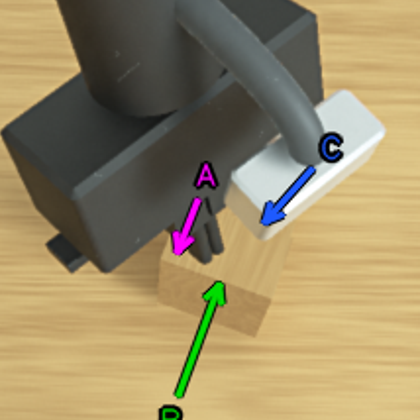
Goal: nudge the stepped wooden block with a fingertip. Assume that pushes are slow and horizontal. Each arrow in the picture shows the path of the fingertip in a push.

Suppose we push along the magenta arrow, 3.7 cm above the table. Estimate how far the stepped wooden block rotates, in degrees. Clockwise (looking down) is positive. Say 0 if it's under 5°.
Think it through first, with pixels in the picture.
The push goes from (197, 200) to (177, 251).
In the picture, it goes mostly down.
The center of mass is at (226, 258). Projected to the push's height, it's at (227, 253).
The push's line passes left of the center of mass.
Pushing down, left of the center of mass, turns it counterclockwise.
Answer: -26
